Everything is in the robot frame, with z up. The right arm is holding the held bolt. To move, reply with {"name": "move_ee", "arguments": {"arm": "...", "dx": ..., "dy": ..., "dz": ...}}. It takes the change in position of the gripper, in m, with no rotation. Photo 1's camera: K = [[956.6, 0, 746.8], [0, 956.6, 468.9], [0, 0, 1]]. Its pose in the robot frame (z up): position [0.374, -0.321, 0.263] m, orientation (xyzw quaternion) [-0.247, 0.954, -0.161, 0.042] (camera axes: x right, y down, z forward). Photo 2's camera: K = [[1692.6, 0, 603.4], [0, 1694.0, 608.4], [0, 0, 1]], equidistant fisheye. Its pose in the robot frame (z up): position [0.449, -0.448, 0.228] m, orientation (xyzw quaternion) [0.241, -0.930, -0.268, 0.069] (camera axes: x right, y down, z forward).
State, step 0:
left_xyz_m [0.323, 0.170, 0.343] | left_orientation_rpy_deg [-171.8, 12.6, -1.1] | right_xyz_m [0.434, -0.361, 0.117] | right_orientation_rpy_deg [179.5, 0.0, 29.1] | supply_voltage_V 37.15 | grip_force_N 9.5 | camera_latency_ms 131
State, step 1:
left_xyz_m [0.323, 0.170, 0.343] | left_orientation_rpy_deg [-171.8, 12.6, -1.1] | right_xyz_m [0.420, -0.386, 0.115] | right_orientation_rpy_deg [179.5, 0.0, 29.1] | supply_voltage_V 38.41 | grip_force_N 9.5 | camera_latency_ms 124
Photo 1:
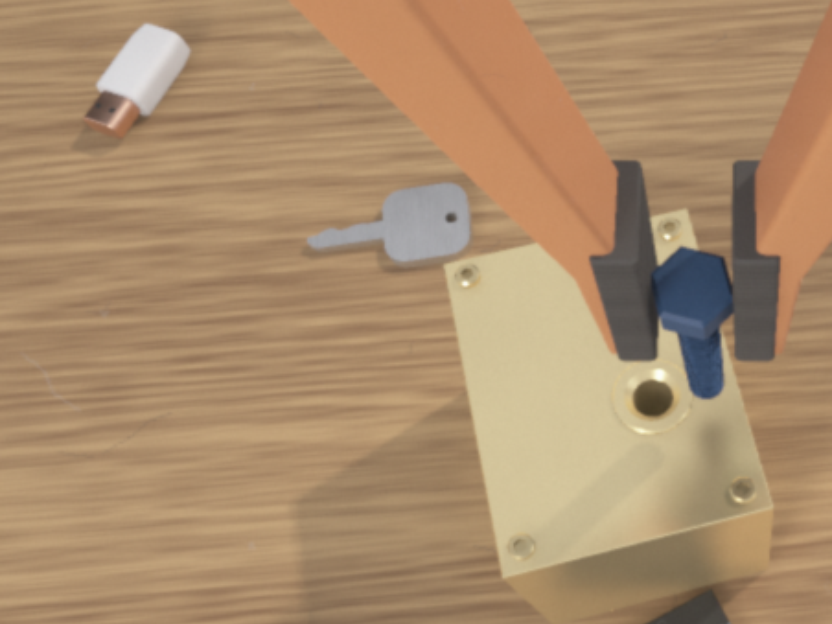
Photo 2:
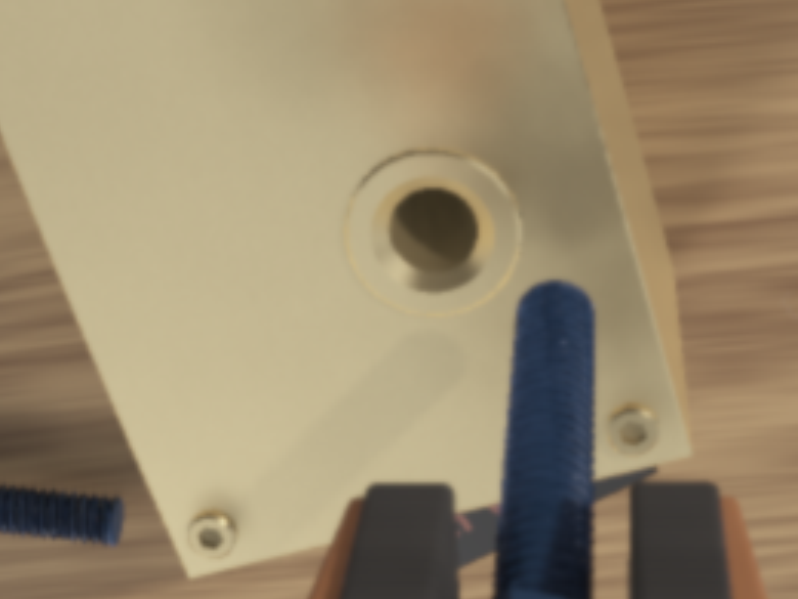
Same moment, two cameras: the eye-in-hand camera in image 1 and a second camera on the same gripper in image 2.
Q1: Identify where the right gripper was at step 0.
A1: [0.434, -0.361, 0.117]

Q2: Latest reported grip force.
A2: 9.5 N

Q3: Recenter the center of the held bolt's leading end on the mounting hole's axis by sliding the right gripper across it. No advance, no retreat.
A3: {"name": "move_ee", "arguments": {"arm": "right", "dx": 0.013, "dy": 0.004, "dz": 0.000}}
